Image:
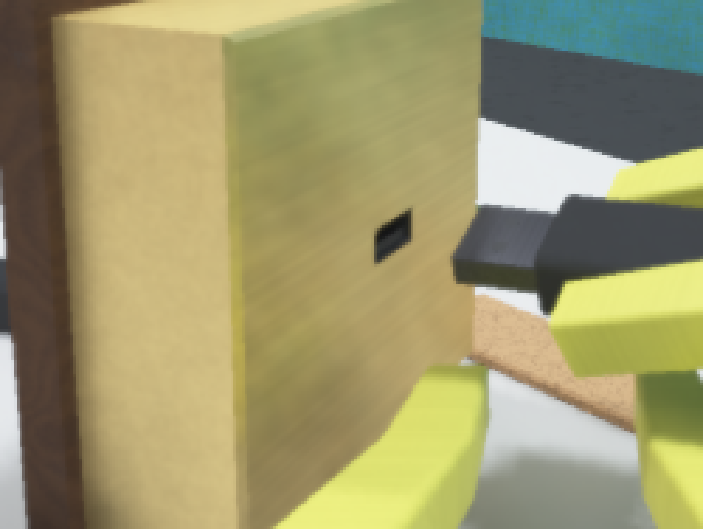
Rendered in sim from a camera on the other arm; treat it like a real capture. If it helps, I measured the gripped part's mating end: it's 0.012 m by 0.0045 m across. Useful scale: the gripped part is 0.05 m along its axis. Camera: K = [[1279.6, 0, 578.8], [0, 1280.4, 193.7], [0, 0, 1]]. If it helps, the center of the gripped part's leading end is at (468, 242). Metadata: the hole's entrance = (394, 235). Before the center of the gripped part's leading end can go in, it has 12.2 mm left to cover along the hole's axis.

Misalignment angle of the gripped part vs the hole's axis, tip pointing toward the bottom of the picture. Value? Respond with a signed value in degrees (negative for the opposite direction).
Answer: 1
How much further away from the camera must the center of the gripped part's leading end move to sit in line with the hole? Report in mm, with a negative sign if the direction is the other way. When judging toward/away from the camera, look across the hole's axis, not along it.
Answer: 3.9
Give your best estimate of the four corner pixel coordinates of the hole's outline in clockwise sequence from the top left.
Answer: (374, 230), (412, 206), (412, 240), (374, 266)
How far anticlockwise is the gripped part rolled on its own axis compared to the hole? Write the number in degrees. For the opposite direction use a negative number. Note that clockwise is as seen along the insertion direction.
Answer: 21
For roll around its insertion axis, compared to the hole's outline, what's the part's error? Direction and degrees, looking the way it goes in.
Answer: Counterclockwise 21°
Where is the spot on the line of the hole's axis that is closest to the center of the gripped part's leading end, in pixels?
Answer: (477, 247)
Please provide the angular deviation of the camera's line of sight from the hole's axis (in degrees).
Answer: 67
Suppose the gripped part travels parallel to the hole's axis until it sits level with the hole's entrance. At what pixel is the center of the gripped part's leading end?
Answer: (383, 231)
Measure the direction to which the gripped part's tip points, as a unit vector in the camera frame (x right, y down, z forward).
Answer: [-0.96, -0.11, 0.27]
